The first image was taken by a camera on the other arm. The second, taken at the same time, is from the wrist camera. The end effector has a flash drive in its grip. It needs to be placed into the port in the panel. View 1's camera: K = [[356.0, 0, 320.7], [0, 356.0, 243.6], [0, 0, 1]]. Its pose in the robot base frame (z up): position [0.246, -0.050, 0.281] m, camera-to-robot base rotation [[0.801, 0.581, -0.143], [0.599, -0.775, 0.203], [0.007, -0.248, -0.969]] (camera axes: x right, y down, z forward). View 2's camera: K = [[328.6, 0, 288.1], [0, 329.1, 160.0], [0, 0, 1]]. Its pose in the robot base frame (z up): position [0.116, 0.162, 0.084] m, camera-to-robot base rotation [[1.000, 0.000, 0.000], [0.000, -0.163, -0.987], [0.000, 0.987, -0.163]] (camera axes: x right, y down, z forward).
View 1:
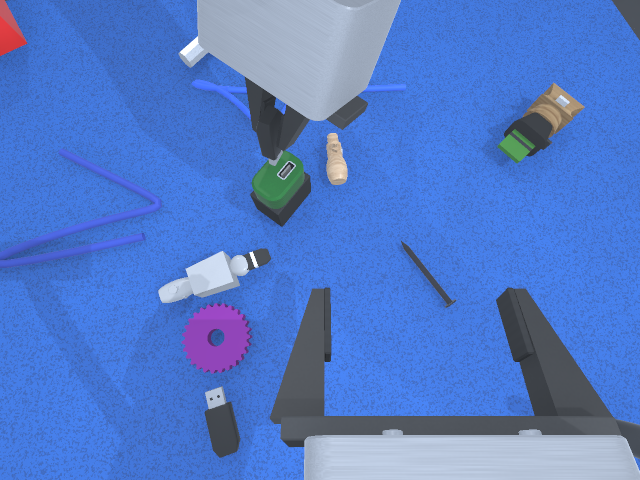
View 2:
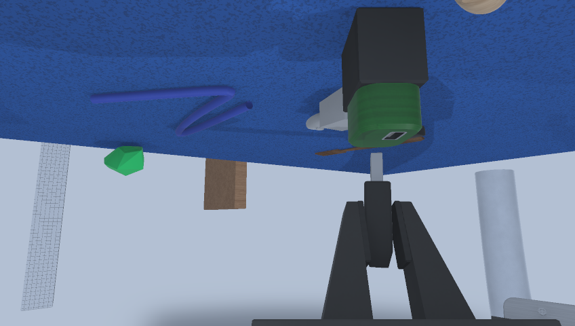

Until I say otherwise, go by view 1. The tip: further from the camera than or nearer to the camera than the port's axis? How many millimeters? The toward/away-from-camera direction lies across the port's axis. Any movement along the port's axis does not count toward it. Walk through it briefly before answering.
View 1: tip at (276, 158), port at (286, 170)
View 2: tip at (376, 156), port at (393, 136)
Let g be the gap along the axis, d the offset away from view 1's camera, and s the offset to the right in view 1
s ≈ -5.2 mm
In view 1 it looks 9.1 mm out along the axis: 0.45 g + 0.89 d + 0.02 s = 9.1
In view 2 it looks 7.9 mm out along the axis: 0.97 g - 0.19 d - 0.12 s = 7.9
Solving: g = 8.7 mm, d = 6.0 mm
Final answer: further, 6.0 mm
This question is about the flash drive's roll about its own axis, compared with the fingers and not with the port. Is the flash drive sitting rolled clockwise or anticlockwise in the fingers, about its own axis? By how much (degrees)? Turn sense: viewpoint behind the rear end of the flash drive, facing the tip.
anticlockwise, 12 deg
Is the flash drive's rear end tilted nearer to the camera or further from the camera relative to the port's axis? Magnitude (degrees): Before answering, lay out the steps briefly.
Tip at (276, 158)
30 mm back along its center line: (271, 130)
If it were straight, that would be at (270, 134)
The difference has a component of 3.6 px further from the camera
At about 1.48 px/mm, that's 3.6 / 1.48 = 2.4 mm
Its rear end leans asin(2.4 / 30) = 5° that way, so its tip points nearer to the camera
Final answer: further, 5 deg
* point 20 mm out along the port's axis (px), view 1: (283, 156)
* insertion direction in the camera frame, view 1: [-0.01, 0.25, 0.97]
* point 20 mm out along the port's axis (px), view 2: (396, 183)
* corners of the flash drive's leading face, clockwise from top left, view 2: (370, 152), (382, 152), (380, 159), (370, 159)
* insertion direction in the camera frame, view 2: [0.00, -0.99, 0.16]
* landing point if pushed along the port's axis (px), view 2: (375, 136)
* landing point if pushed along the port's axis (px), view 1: (277, 164)
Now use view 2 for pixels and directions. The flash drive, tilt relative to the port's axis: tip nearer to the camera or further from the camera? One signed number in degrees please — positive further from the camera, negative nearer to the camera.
+5
